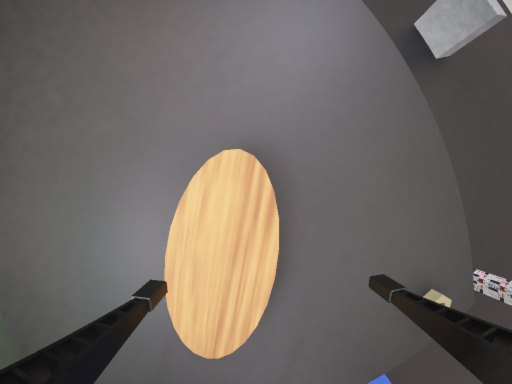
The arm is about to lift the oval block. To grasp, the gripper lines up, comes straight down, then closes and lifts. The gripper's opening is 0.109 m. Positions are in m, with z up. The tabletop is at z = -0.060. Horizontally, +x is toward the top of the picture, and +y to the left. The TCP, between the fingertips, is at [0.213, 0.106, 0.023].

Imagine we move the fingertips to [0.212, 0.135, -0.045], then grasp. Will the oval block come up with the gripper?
Yes

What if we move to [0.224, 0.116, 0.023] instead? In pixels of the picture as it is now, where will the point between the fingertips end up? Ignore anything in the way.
[252, 270]

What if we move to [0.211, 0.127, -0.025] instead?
[236, 265]
